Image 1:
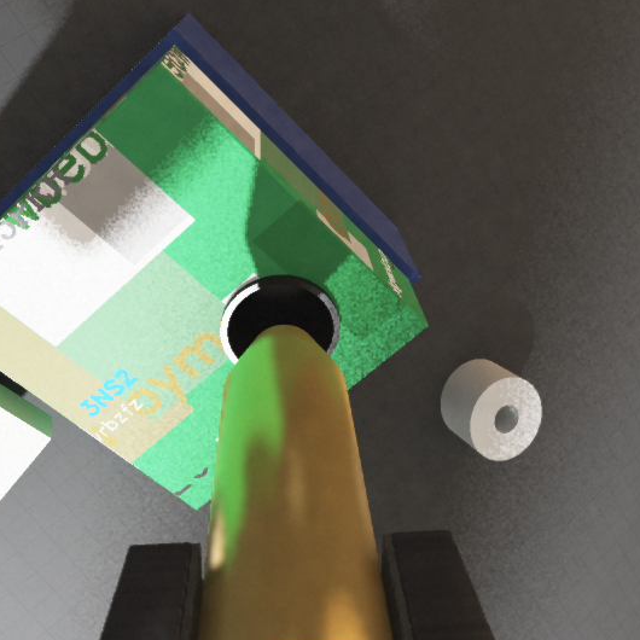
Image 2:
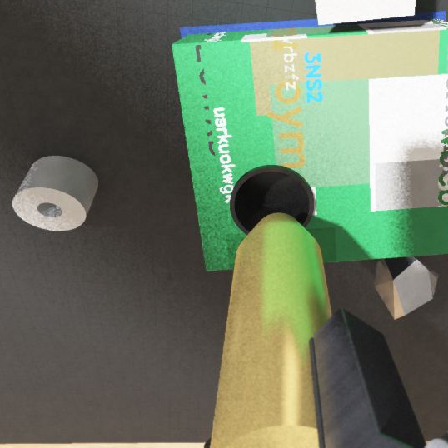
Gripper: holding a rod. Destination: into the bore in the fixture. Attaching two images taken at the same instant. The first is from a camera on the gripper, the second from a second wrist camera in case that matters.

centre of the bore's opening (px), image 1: (280, 331)
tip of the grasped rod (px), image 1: (283, 353)
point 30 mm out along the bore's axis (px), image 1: (285, 415)
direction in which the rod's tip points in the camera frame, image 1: [-0.07, -0.33, 0.94]
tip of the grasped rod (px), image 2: (278, 232)
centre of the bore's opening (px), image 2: (272, 205)
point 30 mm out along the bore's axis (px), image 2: (268, 257)
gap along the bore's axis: 0.014 m
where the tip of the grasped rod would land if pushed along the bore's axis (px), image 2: (279, 211)
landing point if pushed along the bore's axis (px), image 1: (281, 319)
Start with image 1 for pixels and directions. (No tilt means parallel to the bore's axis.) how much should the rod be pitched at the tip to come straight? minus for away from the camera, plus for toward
+2°
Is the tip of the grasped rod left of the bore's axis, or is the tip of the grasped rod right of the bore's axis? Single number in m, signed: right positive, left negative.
0.000
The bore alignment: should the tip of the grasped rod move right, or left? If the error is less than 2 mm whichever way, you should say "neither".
neither
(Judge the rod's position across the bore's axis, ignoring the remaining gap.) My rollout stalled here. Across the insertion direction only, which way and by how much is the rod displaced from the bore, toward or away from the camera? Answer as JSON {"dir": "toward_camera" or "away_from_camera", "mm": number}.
{"dir": "toward_camera", "mm": 3}
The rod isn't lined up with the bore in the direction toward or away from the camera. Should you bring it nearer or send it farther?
Farther
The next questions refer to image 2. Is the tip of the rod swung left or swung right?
It's swung left.
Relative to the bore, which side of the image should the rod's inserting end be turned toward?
Right
